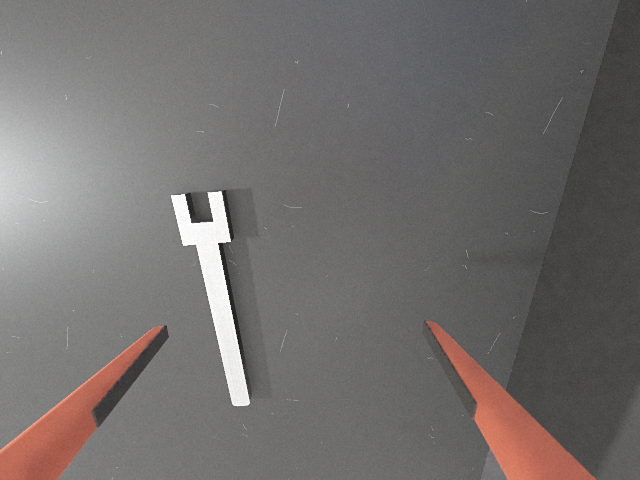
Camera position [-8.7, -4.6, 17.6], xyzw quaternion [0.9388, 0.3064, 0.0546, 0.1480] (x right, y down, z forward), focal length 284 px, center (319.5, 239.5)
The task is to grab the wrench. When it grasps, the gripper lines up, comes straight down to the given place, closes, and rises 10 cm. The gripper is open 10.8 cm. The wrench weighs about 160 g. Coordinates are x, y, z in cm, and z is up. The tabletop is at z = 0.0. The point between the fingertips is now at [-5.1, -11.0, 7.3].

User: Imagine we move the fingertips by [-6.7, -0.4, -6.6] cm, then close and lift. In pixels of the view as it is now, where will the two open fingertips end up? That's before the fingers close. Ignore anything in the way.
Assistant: [118, 213] and [297, 210]

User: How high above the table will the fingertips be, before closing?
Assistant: 0.7 cm

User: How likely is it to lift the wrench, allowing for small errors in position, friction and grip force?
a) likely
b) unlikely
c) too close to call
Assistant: c
